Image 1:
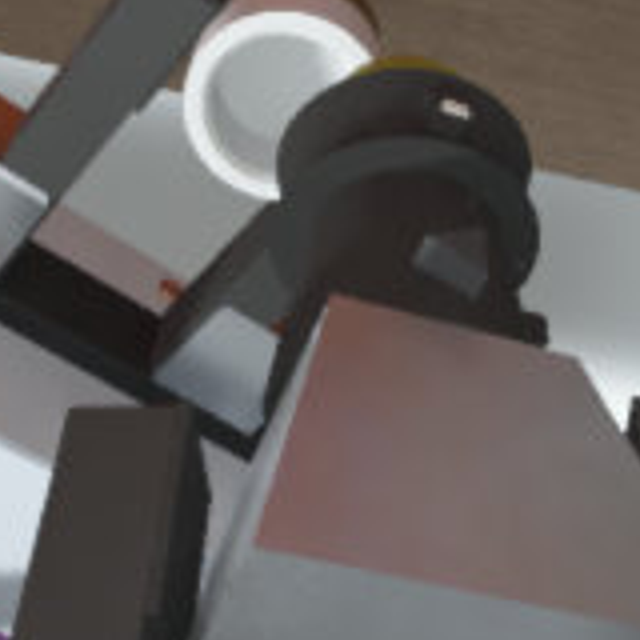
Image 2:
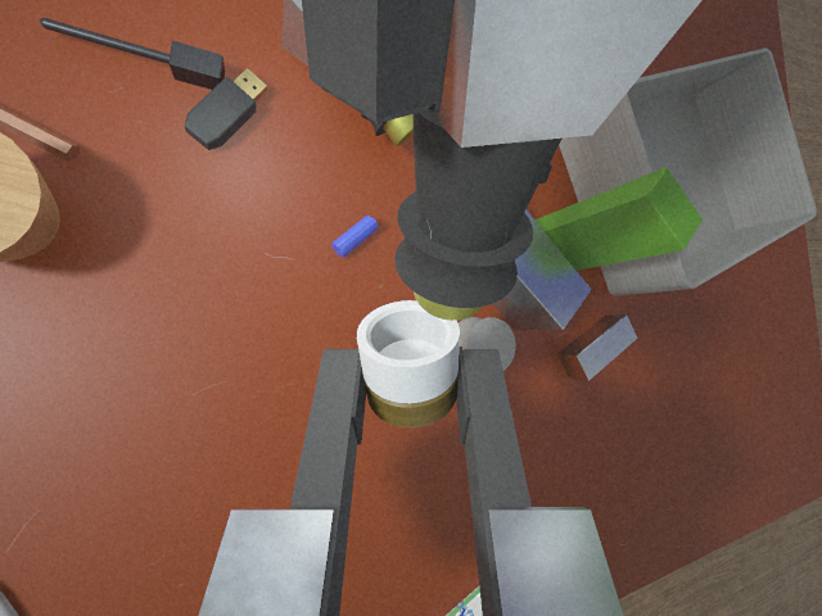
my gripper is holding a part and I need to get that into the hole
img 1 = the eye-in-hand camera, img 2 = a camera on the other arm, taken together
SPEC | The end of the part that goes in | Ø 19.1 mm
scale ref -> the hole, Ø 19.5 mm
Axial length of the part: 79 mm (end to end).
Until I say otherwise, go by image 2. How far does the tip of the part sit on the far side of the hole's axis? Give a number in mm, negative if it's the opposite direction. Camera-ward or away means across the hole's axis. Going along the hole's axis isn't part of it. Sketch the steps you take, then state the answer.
Image 2: leading end at (448, 294), hole at (407, 330)
Image 1: leading end at (402, 115), hole at (285, 110)
Let g be the gap along the axis, d the offset away from image 2's camera, and s the offset to the right in image 2
s ≈ 10.9 mm
In image 2 it looks 8.8 mm out along the axis: 0.77 g + 0.64 d - 0.05 s = 8.8
In image 1 it looks -1.2 mm out along the axis: 0.39 g - 0.78 d + 0.49 s = -1.2
Solving: g = 3.6 mm, d = 10.2 mm
Answer: 10.2

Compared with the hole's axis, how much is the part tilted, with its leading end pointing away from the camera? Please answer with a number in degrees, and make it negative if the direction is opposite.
12

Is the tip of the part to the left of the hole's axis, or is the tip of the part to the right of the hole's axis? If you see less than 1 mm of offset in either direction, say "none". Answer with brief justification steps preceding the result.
Leading end at (448, 294), hole at (407, 330)
Gap along the axis ≈ 3.6 mm
Pushed straight in, it lands at (448, 305)
Its miss has a component of 41.4 px to the right
Scale that way ≈ 3.8 px/mm
Offset = 41.4 / 3.8 = 10.9 mm
Answer: right
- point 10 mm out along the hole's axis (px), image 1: (281, 142)
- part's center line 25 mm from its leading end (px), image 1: (403, 252)
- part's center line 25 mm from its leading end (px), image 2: (466, 216)
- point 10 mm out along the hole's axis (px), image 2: (405, 298)
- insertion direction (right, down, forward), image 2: [0.05, 0.80, 0.60]
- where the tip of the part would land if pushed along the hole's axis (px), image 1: (401, 104)
